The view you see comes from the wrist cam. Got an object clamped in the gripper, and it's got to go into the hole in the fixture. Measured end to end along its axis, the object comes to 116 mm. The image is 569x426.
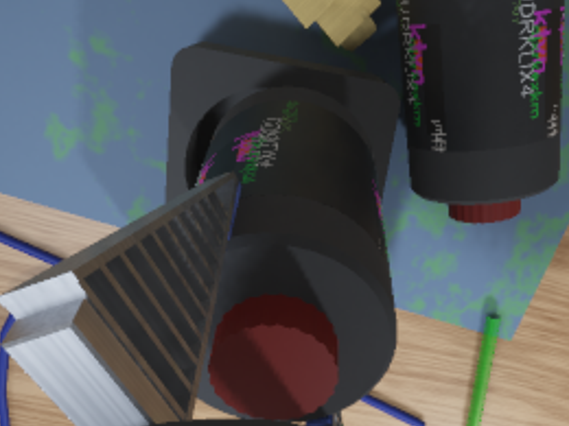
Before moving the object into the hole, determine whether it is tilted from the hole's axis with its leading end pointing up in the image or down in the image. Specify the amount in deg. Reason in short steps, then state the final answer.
Leading end at (293, 168)
50 mm back along its center line: (286, 235)
If it were straight, that would be at (293, 203)
The difference has a component of 32.8 px down in the image
At about 3.13 px/mm, that's 32.8 / 3.13 = 10.5 mm
Its back end leans asin(10.5 / 50) = 12° that way, so its leading end points up in the image
Final answer: 12° up

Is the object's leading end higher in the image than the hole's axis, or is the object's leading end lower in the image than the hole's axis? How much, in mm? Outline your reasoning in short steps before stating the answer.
Leading end at (293, 168), hole at (268, 175)
Gap along the axis ≈ 12.7 mm
Pushed straight in, it lands at (292, 161)
Its miss has a component of 12.8 px up in the image
Scale that way ≈ 2.58 px/mm
Offset = 12.8 / 2.58 = 5.0 mm
Final answer: 5.0 mm higher

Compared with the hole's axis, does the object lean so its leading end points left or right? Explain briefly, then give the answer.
Leading end at (293, 168)
50 mm back along its center line: (286, 235)
If it were straight, that would be at (293, 203)
The difference has a component of 9.0 px left
At about 3.22 px/mm, that's 9.0 / 3.22 = 2.8 mm
Its back end leans asin(2.8 / 50) = 3° that way, so its leading end points right
Final answer: Right

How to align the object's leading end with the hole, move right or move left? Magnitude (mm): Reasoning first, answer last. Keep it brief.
Leading end at (293, 168), hole at (268, 175)
Gap along the axis ≈ 12.7 mm
Pushed straight in, it lands at (292, 161)
Its miss has a component of 25.2 px right
Scale that way ≈ 2.56 px/mm
Offset = 25.2 / 2.56 = 9.8 mm
Final answer: 9.8 mm left
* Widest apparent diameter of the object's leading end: 156 px
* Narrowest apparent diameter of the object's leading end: 143 px
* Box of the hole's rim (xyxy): [185, 88, 349, 252]
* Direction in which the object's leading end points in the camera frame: [-0.05, -0.64, 0.77]
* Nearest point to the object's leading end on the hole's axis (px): (267, 182)
